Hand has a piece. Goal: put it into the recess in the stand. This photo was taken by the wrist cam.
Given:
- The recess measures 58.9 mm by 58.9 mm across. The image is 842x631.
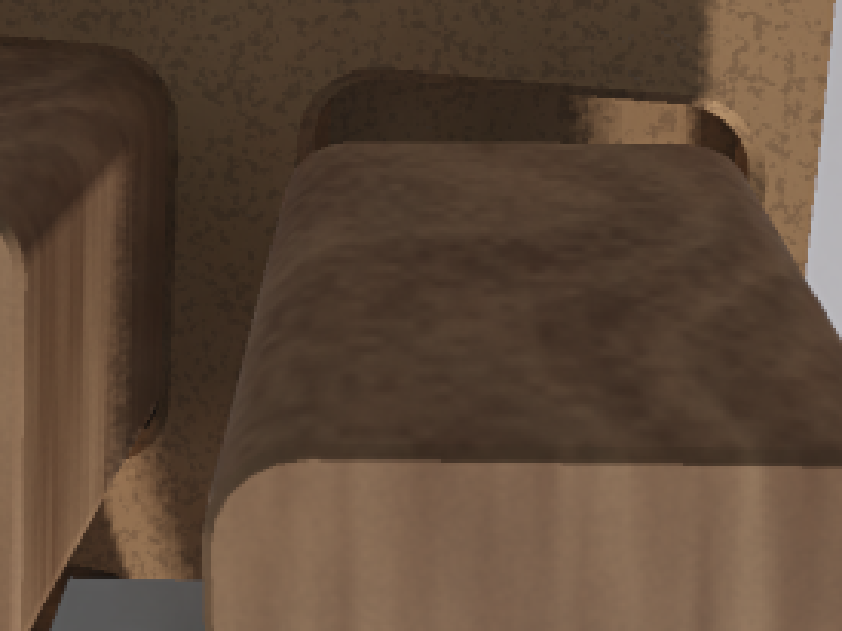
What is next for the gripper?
Swing the piece's back end 6° left, pivoting on its leading end. Twist it 3° clockwise, as seen from its back end. Shift the piece 1 mm towards the camera. Then guide it straight in.
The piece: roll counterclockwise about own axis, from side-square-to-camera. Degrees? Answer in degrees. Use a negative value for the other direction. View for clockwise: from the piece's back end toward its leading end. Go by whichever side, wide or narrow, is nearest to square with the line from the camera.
-7
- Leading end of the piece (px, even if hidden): [514, 357]
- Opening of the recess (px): [516, 303]
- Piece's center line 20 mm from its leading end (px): [526, 449]
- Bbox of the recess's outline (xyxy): [296, 76, 757, 527]
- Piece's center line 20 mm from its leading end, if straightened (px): [508, 442]
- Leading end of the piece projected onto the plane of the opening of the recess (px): [518, 307]
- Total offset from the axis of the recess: 1 mm
